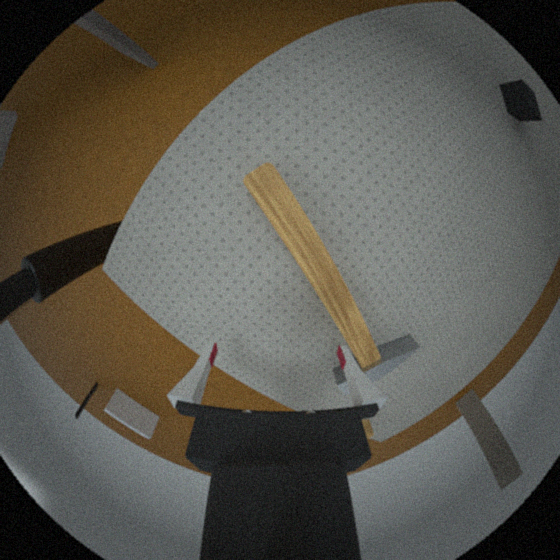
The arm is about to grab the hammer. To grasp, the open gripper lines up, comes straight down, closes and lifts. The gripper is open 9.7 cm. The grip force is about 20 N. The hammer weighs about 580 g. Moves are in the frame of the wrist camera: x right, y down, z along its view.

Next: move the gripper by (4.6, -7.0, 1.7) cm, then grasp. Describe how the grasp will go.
It swings in the fingers, since they grip too far from its center of mass.

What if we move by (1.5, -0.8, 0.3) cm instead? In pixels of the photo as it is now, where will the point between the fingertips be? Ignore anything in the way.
(296, 339)

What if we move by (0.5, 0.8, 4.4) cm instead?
(283, 343)

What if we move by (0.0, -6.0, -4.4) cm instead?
(276, 271)

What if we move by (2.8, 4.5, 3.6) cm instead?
(306, 378)
